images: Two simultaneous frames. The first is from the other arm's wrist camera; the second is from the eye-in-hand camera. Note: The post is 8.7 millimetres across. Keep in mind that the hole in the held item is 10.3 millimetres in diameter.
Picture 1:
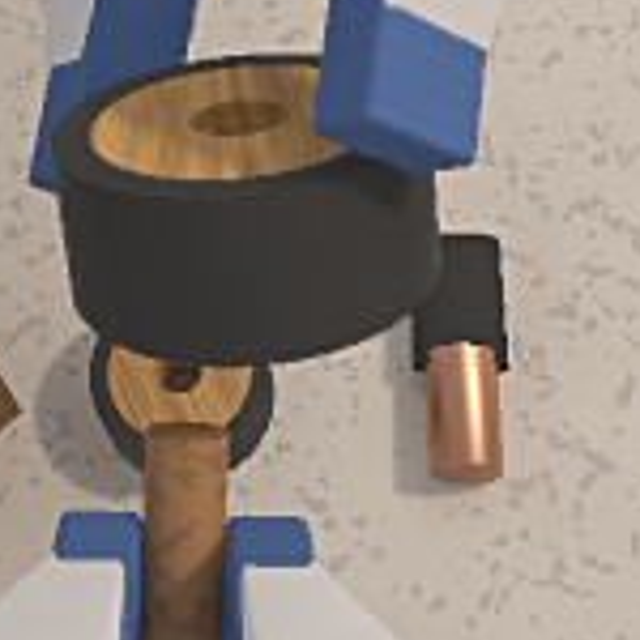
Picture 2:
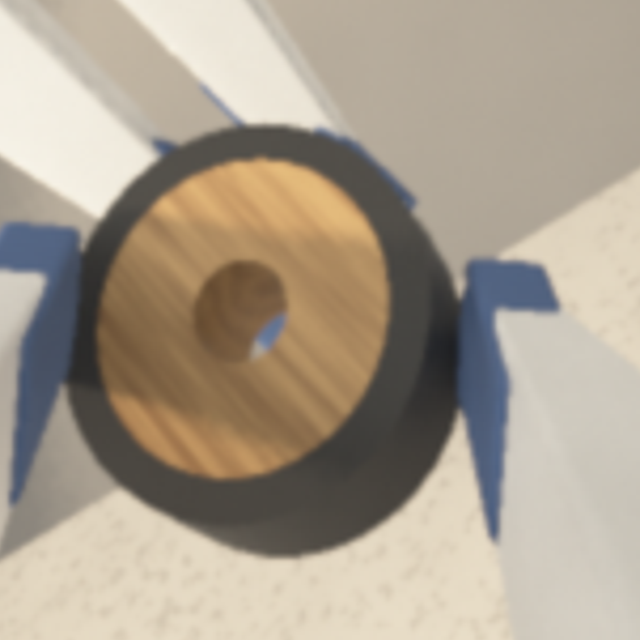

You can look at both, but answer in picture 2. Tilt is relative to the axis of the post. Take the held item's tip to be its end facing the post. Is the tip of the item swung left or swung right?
It's swung right.
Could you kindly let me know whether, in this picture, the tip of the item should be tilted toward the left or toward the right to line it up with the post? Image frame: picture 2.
The tip should be tilted toward the left.
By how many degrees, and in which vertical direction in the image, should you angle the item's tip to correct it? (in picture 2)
19° up
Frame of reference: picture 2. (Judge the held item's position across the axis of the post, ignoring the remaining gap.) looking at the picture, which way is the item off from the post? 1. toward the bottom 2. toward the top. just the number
1
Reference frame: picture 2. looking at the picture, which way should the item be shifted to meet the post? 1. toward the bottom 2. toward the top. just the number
2
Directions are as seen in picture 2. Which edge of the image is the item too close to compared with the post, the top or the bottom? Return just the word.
bottom
